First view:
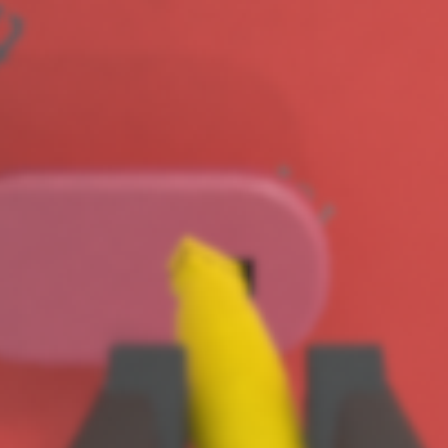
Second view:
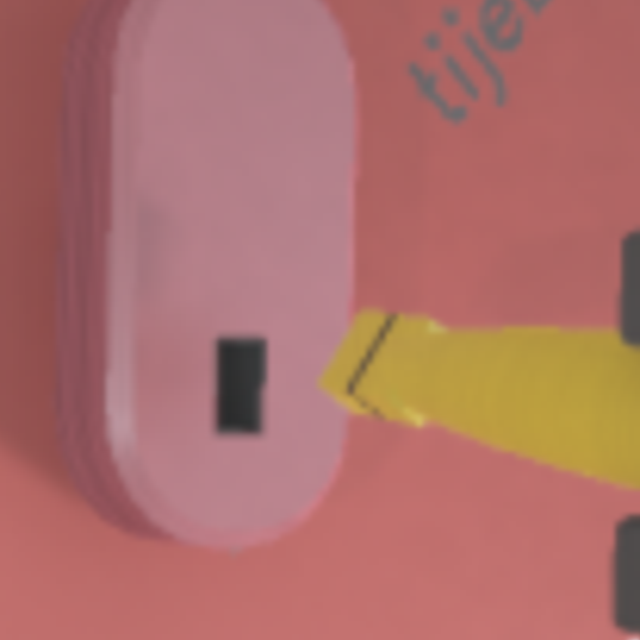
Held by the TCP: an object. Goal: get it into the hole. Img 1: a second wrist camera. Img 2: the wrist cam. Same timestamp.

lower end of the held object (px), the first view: (202, 263)
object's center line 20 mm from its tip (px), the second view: (520, 388)
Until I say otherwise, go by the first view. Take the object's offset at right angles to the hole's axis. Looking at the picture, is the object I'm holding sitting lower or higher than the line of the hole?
higher
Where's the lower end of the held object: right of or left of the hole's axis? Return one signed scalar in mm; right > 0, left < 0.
-1.9
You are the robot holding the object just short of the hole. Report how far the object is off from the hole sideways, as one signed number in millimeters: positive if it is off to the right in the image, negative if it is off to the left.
-1.9 mm
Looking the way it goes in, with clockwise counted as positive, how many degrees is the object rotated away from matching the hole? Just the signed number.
+31
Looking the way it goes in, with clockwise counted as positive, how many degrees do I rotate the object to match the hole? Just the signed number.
-31
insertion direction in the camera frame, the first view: [0.00, -0.16, 0.99]
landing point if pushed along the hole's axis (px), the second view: (280, 361)
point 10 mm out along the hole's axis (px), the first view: (221, 299)
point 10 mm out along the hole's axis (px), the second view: (321, 386)
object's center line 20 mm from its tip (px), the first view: (219, 329)
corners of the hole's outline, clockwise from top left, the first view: (192, 260), (252, 260), (252, 294), (192, 294)
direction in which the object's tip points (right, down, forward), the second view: [-0.56, -0.12, 0.82]
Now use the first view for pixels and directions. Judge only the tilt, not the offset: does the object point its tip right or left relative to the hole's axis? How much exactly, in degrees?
6° left
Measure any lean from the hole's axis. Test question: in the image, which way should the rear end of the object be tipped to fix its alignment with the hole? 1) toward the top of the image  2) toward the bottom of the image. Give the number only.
1
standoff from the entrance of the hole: 9.0 mm
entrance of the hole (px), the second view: (240, 385)
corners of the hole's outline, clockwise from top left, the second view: (219, 339), (263, 341), (260, 431), (217, 430)
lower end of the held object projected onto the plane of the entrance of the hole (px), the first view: (205, 245)
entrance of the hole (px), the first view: (222, 277)
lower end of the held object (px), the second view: (354, 360)
